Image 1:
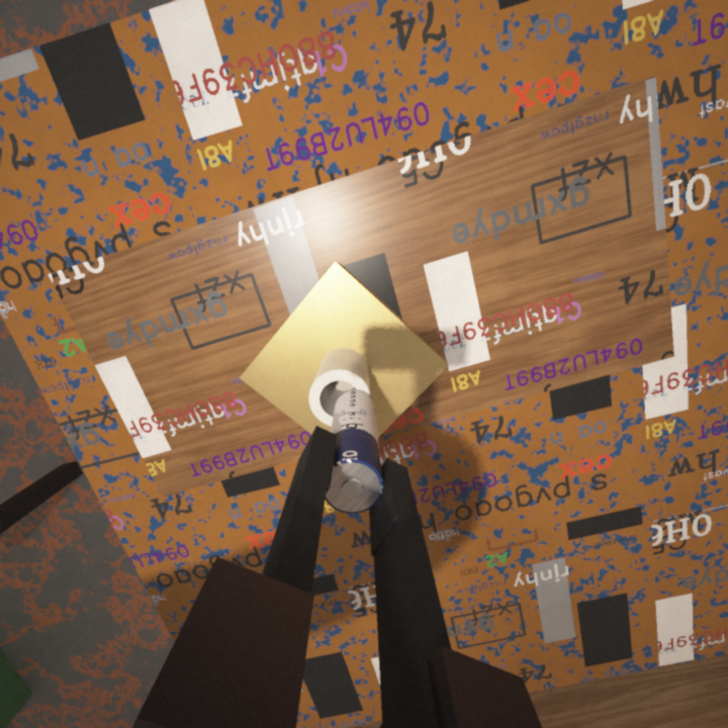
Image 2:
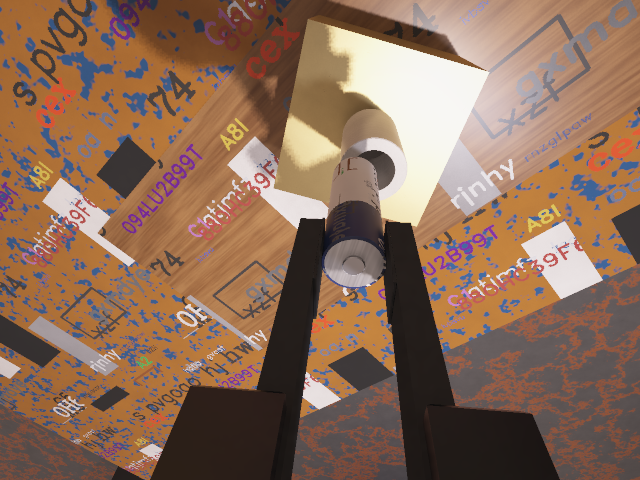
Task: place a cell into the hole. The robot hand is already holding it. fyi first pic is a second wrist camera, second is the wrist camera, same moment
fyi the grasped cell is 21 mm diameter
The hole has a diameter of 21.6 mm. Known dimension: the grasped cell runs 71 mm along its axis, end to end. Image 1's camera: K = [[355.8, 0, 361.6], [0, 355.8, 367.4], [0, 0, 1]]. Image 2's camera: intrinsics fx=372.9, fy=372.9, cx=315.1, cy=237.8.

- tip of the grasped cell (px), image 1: (354, 409)
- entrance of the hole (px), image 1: (339, 399)
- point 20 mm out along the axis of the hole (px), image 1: (337, 414)
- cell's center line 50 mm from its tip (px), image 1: (353, 457)
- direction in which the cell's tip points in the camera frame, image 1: [-0.01, -0.26, 0.96]
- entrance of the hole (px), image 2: (372, 171)
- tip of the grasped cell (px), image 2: (354, 177)
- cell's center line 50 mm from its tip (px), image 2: (354, 231)
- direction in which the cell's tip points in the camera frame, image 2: [0.09, -0.53, 0.84]
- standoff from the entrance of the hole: 6.1 mm
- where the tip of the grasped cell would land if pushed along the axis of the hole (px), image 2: (354, 172)
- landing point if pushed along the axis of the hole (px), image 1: (354, 405)
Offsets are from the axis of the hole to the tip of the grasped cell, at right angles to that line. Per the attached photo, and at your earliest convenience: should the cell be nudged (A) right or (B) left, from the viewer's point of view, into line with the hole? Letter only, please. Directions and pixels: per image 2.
A
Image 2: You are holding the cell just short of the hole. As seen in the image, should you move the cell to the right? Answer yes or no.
Yes
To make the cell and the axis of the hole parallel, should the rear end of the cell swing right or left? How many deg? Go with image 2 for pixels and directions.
0.0 degrees
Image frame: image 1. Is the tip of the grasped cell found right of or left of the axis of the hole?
right
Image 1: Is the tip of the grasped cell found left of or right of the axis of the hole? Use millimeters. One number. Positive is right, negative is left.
8.5
